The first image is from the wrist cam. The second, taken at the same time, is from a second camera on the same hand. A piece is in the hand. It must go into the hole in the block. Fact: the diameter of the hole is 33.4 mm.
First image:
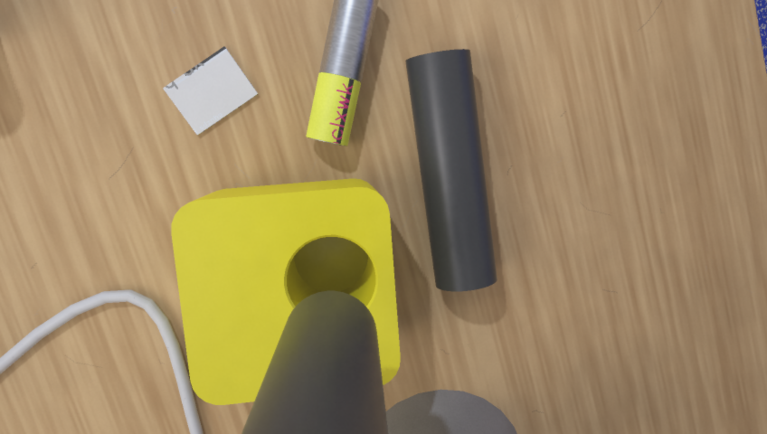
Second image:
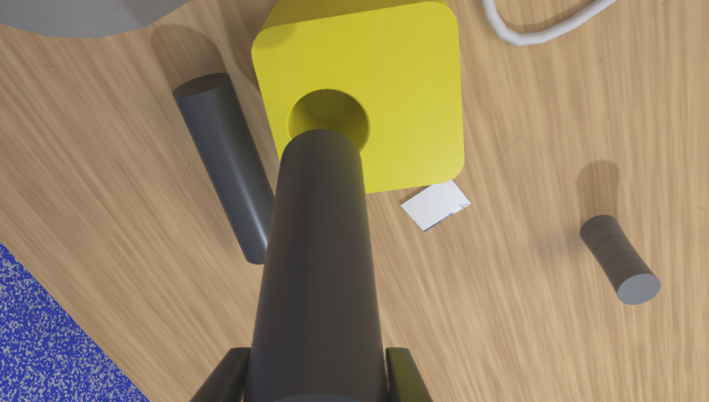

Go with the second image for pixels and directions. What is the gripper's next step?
Swing the piece's rear end 3° left, pivoting on its tip. Shift the piece 5.9 mm away from the camera. Then push it straight in.
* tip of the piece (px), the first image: (330, 335)
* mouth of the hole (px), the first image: (331, 281)
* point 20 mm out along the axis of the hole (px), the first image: (331, 295)
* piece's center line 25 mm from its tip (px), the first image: (326, 368)
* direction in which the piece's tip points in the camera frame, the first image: [-0.05, -0.12, 0.99]
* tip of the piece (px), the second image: (321, 165)
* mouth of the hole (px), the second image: (328, 128)
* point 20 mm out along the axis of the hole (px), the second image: (325, 150)
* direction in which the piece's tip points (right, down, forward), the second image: [-0.05, -0.55, 0.84]
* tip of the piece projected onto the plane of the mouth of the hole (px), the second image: (327, 114)
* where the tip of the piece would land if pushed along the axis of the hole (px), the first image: (330, 296)
